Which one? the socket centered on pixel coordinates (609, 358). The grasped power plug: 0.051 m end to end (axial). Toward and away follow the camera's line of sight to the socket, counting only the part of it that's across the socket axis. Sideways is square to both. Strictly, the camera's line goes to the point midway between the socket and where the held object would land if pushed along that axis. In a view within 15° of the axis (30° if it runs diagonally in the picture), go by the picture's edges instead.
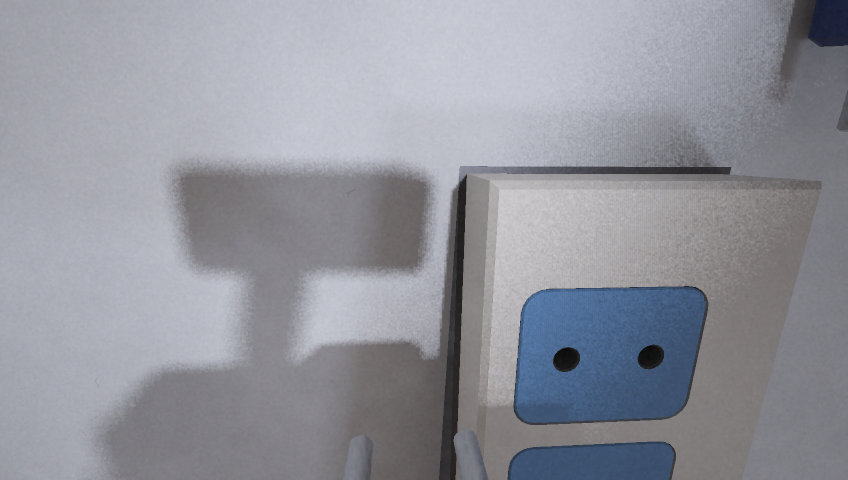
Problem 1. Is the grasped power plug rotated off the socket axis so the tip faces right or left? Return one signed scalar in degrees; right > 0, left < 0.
0
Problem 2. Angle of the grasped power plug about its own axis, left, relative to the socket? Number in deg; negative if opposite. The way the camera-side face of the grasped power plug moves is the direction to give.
1
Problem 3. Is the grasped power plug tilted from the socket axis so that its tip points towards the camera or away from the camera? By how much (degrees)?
Away, 1°
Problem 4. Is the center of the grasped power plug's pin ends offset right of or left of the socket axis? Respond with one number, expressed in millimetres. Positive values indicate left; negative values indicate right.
42.0
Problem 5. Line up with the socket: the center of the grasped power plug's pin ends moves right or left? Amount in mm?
Right, 42.0 mm
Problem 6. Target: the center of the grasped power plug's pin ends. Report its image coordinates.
(413, 440)
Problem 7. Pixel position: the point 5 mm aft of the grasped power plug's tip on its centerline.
(414, 462)
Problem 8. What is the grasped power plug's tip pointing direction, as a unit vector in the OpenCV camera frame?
[-0.05, -0.24, 0.97]
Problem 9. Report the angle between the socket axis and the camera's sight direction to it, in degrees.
43°
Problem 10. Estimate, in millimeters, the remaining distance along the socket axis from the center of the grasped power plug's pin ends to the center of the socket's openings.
11.9 mm
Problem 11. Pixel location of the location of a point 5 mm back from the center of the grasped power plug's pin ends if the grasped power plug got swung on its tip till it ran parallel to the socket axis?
(414, 462)
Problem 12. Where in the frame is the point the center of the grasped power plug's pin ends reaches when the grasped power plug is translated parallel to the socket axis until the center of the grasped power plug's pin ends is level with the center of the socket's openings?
(410, 398)
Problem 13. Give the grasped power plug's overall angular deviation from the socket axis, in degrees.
1°
